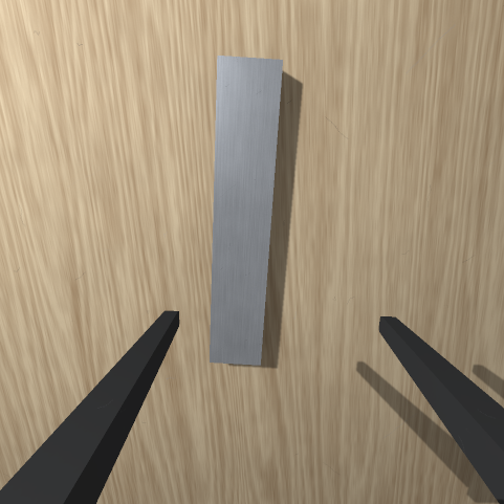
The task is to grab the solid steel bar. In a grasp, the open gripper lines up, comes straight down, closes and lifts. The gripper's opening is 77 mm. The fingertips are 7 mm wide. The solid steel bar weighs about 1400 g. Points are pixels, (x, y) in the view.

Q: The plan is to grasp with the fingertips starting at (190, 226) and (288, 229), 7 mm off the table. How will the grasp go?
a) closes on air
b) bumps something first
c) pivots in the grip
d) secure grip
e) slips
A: d
